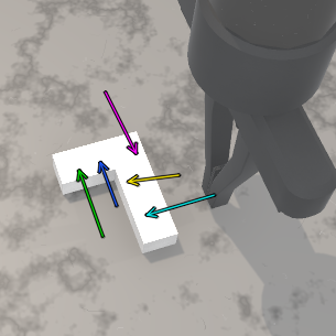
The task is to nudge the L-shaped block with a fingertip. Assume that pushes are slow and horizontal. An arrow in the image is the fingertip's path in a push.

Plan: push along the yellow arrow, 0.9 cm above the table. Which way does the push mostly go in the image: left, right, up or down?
left

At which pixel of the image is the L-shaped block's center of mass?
[121, 183]

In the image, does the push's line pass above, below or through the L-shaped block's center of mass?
Through it

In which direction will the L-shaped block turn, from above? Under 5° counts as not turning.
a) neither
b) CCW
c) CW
a
